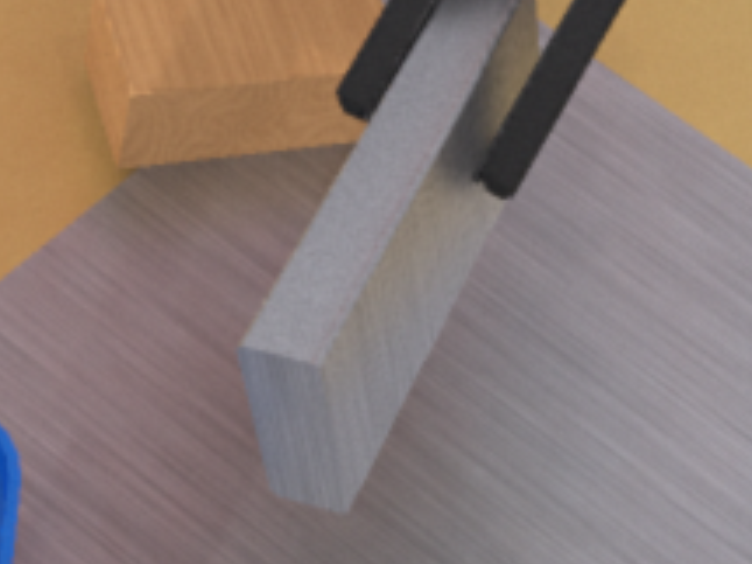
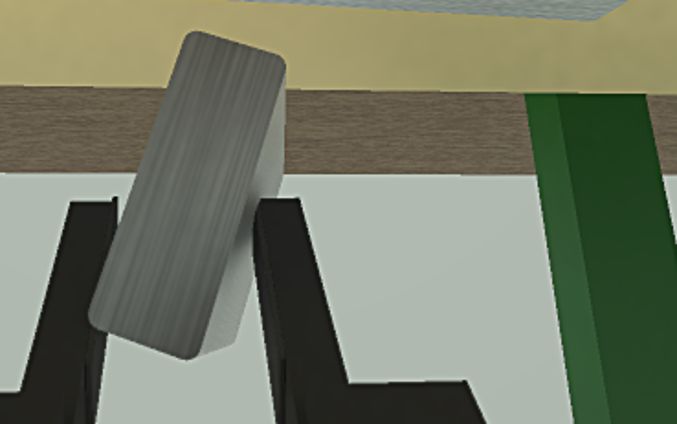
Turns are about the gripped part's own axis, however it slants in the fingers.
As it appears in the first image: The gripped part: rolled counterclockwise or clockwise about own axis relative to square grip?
Counterclockwise
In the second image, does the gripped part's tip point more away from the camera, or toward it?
Away
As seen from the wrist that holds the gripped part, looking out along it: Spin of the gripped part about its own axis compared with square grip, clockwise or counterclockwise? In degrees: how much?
19° clockwise
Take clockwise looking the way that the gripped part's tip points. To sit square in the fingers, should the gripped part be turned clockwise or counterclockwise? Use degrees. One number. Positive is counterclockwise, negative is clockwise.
19
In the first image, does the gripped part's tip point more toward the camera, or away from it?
Toward
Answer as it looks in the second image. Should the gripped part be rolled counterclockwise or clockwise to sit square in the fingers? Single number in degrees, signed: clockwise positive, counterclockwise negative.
-19
